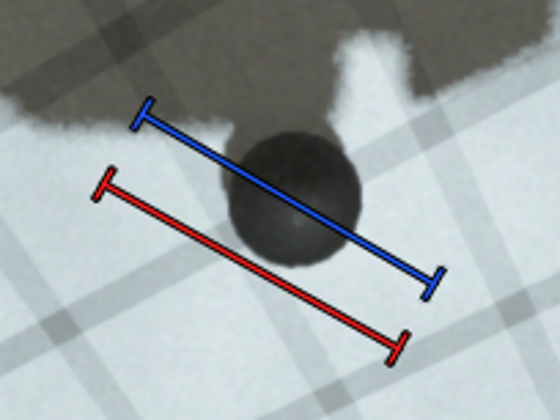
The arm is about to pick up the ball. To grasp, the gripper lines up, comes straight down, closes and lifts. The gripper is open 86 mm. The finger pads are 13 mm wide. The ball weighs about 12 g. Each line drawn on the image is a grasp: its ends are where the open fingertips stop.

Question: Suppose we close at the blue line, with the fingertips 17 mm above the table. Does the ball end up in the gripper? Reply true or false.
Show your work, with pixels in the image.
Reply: Open fingertips: [142, 114] and [433, 284]
Way in: clear.
The fingers overlap it by 17 mm from their tips.
Width at the pads: 33 mm
Once gripped, the pads press on it head-on.
Weight: about 12 g
Center of mass: [294, 200], 1 mm horizontally from the middle of where it's gripped
The pads can hold that.
Answer: true
